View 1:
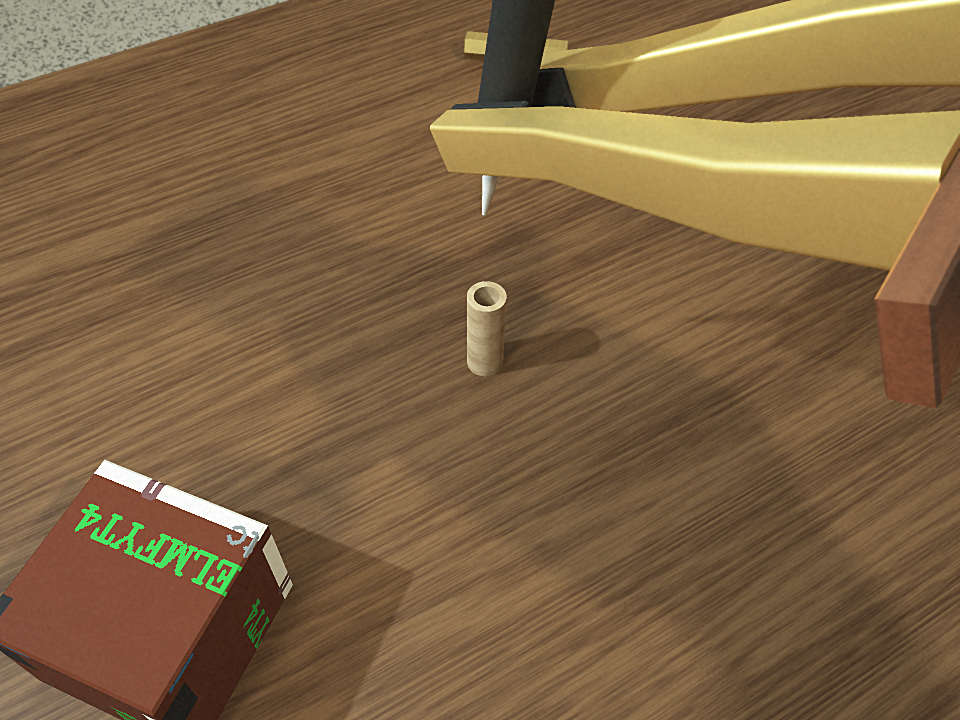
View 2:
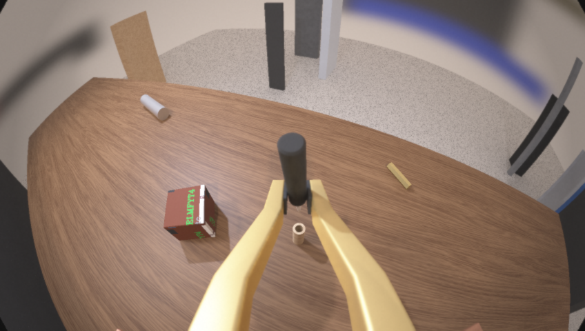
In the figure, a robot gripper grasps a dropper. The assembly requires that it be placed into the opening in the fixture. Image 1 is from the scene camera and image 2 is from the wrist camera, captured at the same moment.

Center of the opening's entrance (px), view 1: (486, 296)
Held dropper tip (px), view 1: (484, 213)
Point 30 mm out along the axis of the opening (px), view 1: (488, 217)
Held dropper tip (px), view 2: (299, 211)
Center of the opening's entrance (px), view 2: (299, 228)
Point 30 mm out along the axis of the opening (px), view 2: (300, 213)
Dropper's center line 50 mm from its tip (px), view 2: (295, 182)
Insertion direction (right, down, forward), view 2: [0.00, 0.65, 0.76]
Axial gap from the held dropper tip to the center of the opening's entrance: 31.6 mm
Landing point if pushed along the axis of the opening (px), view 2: (298, 227)
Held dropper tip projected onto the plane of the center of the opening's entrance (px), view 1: (482, 296)

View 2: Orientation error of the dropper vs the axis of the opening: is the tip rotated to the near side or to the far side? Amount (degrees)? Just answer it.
Far side, 9.8 degrees

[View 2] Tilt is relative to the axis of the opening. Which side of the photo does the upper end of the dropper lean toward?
The left.

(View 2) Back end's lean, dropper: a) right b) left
b

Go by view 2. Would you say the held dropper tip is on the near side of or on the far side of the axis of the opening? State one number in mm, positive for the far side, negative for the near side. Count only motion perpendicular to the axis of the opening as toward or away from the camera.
0.7

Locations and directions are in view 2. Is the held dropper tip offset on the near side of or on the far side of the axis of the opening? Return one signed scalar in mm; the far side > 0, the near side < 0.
0.7

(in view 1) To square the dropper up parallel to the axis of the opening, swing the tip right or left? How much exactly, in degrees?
Right, 5.9 degrees

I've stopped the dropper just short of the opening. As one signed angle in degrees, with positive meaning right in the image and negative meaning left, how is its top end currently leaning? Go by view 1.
5.9°
